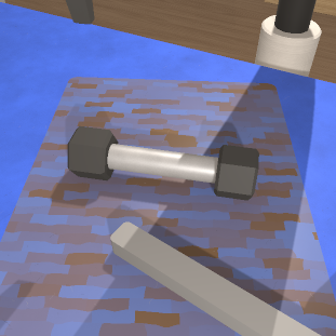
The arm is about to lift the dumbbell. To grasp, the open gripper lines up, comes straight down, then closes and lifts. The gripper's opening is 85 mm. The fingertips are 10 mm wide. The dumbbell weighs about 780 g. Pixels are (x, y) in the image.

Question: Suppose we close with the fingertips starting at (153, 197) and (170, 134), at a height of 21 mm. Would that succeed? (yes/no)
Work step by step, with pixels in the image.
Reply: Way in: clear.
The fingers overlap it by 13 mm from their tips.
Width at the pads: 23 mm
Once gripped, the pads press on it head-on.
Weight: about 780 g
Center of mass: (163, 163), 1 mm horizontally from the middle of where it's gripped
The pads can hold that.
Answer: yes
